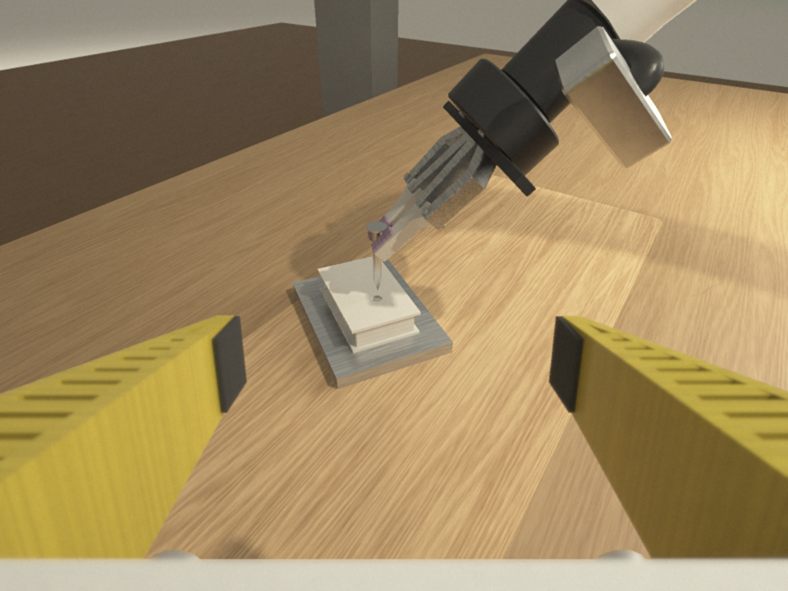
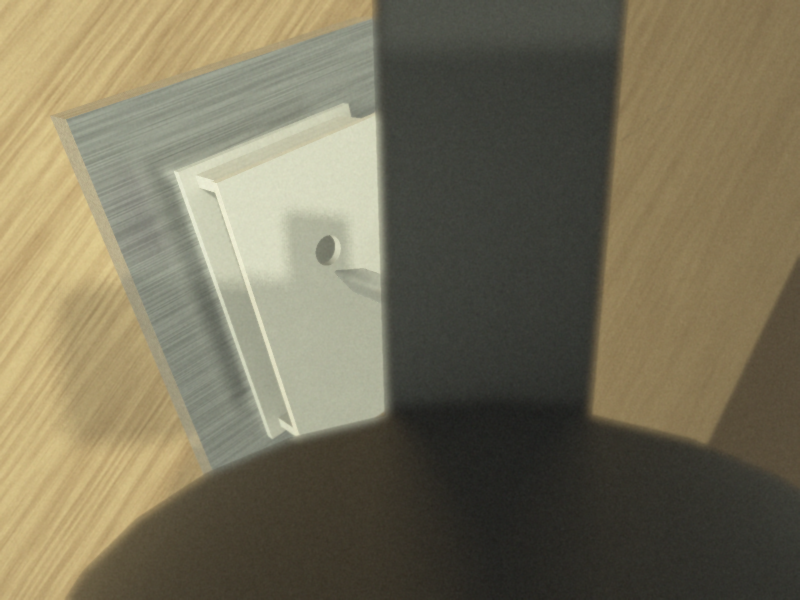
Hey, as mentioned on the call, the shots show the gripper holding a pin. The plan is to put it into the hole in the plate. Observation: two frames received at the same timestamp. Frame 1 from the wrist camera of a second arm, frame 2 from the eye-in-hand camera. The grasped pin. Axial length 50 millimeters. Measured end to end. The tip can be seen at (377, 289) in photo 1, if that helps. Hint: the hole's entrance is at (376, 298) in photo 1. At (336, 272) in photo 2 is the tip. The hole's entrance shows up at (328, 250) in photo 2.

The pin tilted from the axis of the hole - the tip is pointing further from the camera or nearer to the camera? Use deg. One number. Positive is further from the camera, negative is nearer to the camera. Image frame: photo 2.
0.0
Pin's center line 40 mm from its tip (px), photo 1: (377, 240)
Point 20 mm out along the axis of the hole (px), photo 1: (376, 274)
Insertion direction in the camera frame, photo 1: [-0.01, 0.79, 0.61]
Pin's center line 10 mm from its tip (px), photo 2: (363, 282)
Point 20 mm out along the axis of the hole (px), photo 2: (384, 269)
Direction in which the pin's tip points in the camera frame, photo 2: [-0.67, -0.25, 0.70]
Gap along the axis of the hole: 4.5 mm
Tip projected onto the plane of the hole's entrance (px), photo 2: (324, 267)
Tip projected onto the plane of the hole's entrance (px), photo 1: (377, 294)
